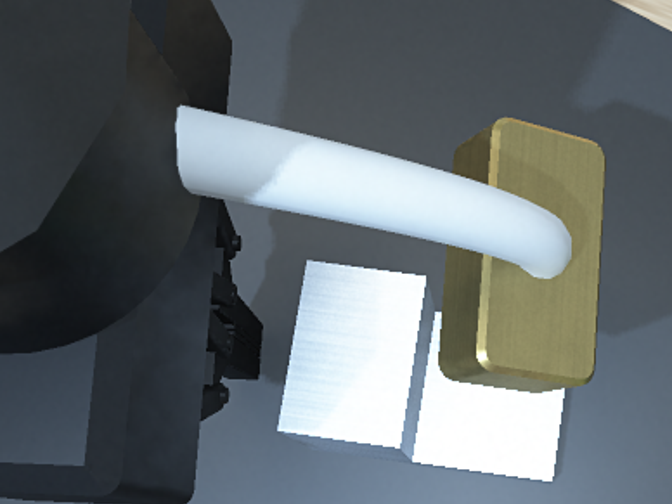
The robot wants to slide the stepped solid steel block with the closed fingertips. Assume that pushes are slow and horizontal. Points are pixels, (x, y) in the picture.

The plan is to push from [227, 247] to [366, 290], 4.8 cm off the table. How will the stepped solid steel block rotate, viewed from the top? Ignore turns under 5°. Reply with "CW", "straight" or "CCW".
CW
